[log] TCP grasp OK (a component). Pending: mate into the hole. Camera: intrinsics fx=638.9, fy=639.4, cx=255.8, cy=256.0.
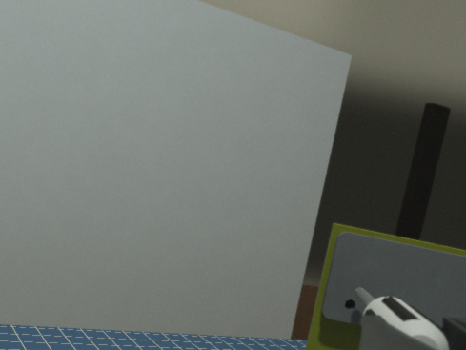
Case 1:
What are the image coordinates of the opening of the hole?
(350, 304)
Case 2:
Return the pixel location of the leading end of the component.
(359, 292)
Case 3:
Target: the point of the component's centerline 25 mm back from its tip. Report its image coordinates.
(367, 300)
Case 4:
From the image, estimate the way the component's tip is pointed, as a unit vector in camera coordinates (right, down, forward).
[0.03, -0.08, 1.00]
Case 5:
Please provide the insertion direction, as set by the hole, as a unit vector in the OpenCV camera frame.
[0.03, -0.12, 0.99]
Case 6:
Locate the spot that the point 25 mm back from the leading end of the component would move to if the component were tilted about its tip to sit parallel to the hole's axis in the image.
(367, 302)
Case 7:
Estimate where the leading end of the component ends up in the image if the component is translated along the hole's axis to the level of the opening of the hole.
(358, 290)
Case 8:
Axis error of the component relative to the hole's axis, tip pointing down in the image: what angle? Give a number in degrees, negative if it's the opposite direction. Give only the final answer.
+2
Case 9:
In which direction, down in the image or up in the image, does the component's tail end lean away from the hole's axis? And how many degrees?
2° up
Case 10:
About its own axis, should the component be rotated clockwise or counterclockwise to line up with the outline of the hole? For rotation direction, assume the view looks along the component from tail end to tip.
Clockwise
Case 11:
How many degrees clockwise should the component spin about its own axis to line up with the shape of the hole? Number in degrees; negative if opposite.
+10
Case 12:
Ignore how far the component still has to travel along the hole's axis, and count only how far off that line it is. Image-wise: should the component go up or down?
Down
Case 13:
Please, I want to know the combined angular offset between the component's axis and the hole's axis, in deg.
2
